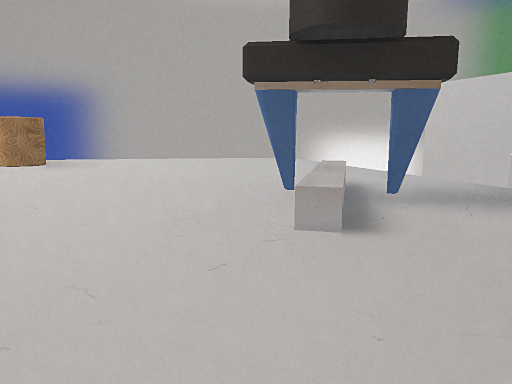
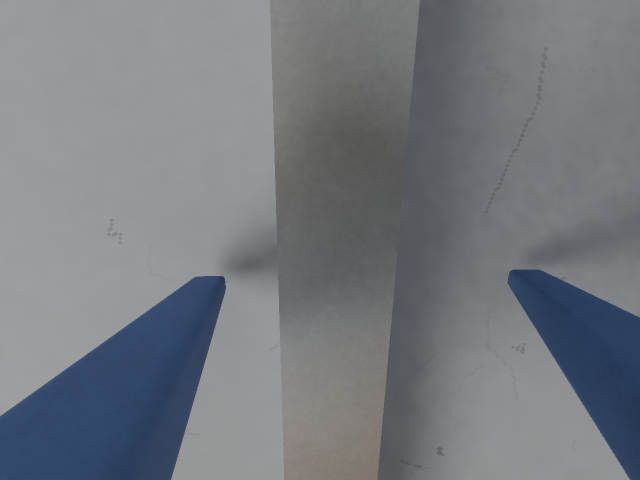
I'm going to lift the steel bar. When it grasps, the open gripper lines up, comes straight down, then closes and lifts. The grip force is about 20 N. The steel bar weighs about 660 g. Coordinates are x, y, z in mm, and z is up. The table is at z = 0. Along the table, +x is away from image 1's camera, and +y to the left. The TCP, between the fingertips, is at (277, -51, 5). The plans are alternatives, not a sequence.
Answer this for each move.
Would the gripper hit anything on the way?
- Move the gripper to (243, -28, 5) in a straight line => No.
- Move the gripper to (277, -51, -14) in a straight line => Yes.
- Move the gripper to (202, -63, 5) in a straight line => Yes.
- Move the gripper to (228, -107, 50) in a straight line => Yes.
